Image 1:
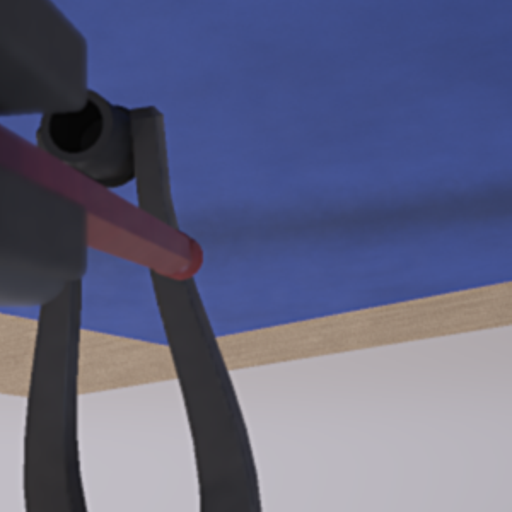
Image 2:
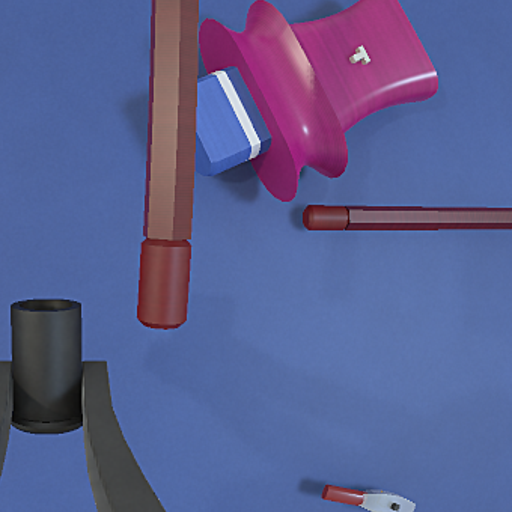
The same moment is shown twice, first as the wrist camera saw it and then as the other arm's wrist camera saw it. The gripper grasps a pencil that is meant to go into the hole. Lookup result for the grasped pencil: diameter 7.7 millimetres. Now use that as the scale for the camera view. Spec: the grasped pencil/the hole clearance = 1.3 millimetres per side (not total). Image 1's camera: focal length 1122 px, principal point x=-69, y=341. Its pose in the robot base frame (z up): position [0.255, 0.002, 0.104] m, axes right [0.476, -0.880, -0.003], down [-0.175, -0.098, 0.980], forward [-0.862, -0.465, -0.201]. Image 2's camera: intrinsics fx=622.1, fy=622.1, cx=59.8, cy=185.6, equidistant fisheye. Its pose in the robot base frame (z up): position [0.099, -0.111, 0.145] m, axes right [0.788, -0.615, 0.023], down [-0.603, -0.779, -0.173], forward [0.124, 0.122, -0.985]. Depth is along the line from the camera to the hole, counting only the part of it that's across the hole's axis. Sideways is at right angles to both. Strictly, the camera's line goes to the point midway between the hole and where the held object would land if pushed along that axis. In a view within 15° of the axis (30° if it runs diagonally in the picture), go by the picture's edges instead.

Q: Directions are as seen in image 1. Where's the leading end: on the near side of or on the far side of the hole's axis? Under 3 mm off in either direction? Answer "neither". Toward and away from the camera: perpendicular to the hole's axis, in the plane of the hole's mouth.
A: near side
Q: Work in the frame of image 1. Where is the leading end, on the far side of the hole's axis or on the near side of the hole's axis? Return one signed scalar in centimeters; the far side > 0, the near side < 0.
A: -2.96
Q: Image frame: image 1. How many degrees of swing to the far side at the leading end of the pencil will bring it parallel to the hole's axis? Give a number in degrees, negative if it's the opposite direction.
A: -3
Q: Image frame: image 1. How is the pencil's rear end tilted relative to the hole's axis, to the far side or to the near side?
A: near side
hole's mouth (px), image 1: x=75, y=125
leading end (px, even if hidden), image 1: x=181, y=257
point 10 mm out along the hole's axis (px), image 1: x=58, y=114
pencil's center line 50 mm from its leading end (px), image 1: x=125, y=231
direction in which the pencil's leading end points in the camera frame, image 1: [0.36, 0.00, 0.93]
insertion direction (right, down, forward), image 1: [0.41, 0.02, 0.91]
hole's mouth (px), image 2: x=46, y=304
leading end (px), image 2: x=161, y=325
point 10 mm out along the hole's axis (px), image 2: x=45, y=253
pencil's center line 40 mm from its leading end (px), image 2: x=173, y=62
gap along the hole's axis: 0.14 cm
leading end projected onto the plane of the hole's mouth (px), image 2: x=161, y=333
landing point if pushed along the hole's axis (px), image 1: x=183, y=258
